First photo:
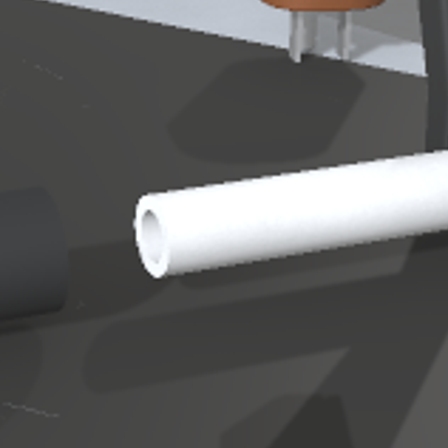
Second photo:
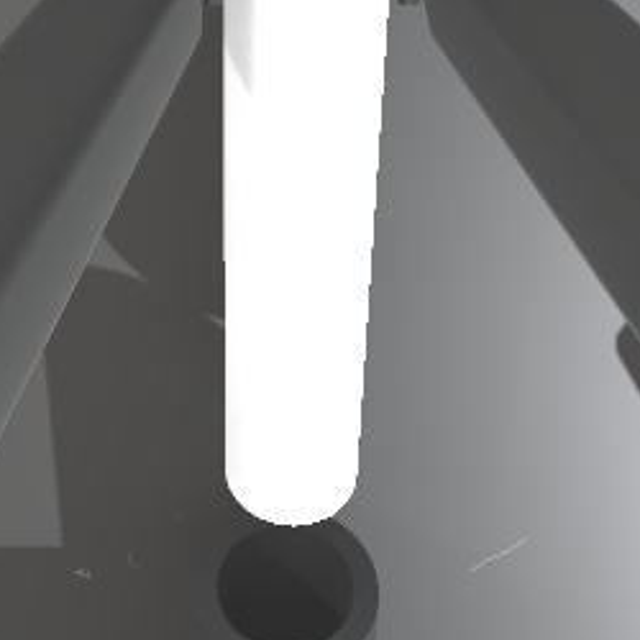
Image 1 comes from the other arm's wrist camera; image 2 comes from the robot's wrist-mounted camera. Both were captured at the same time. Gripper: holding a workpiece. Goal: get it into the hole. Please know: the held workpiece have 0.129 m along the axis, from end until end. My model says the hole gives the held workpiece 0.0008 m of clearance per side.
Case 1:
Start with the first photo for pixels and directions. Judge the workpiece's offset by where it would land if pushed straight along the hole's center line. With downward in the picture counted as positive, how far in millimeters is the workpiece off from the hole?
+0.6 mm
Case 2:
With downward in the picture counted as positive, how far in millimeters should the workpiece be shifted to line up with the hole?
-0.6 mm
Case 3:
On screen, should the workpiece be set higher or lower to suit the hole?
higher
